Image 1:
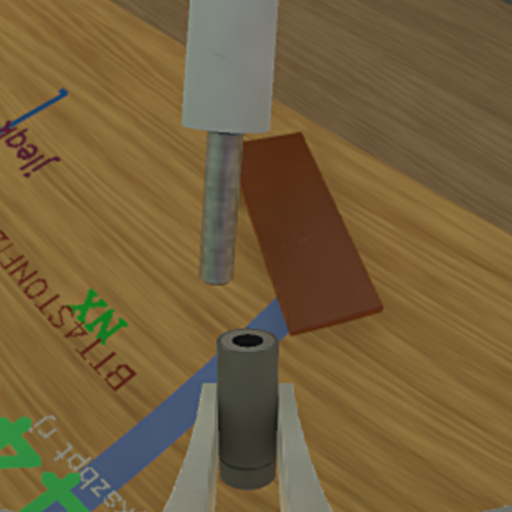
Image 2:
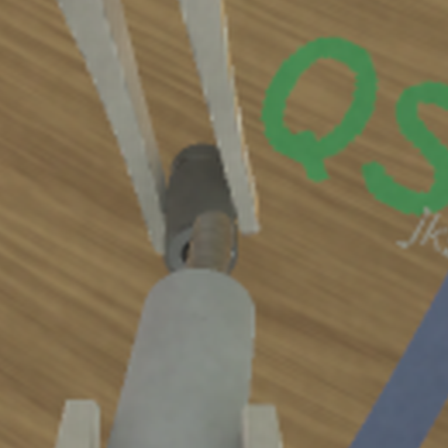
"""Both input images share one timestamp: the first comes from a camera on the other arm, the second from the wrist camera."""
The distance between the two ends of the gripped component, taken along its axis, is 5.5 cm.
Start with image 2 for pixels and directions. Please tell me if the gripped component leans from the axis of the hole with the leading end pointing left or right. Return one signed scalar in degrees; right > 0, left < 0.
3.8
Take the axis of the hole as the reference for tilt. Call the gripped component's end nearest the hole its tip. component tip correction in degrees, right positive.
-3.8
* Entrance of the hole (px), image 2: (200, 253)
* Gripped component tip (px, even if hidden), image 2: (213, 226)
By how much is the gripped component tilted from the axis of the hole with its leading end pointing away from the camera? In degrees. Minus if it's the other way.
-0.6
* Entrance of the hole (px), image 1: (247, 340)
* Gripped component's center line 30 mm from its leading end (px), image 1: (232, 18)
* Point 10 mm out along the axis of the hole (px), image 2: (199, 296)
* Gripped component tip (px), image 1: (215, 281)
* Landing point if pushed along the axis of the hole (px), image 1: (217, 370)
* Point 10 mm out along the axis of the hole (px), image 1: (247, 272)
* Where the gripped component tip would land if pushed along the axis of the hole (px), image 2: (214, 179)
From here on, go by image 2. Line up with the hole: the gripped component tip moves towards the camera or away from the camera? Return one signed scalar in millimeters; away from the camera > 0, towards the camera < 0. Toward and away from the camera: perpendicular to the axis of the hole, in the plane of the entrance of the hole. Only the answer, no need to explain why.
9
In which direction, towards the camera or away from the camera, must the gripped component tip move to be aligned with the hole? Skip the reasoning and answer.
Away
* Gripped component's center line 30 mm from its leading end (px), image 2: (186, 391)
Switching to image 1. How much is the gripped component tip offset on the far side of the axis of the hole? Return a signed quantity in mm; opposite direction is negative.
-9
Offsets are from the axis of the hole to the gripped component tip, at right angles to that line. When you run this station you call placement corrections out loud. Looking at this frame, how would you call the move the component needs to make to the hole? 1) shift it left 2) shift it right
2
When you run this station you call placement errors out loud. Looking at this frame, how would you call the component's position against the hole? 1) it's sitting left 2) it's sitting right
1
